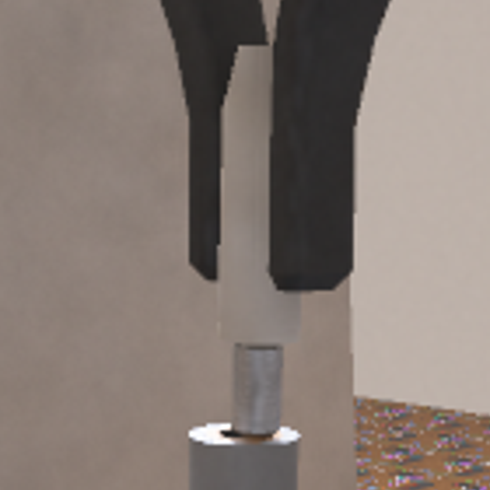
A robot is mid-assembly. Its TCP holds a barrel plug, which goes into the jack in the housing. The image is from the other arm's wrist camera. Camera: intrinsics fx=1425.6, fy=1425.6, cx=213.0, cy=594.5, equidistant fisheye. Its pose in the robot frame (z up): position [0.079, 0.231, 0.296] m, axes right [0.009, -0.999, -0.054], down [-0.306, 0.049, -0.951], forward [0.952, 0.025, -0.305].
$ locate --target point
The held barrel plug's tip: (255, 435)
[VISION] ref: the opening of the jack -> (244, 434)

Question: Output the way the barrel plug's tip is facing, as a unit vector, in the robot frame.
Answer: [0.02, 0.08, -1.00]
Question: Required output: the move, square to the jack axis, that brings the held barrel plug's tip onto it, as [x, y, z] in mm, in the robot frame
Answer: [1.3, 1.3, 0.1]
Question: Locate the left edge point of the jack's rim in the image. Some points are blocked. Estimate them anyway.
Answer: (217, 433)
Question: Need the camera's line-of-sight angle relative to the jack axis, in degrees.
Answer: 78°
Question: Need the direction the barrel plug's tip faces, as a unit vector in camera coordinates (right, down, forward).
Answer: [-0.02, 0.94, 0.33]
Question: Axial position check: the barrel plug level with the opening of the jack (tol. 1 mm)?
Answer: Yes
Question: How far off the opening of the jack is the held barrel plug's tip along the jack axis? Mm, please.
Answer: 0 mm
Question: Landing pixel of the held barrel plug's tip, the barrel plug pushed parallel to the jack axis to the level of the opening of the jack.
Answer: (255, 436)
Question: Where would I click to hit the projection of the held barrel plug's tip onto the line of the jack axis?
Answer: (244, 432)
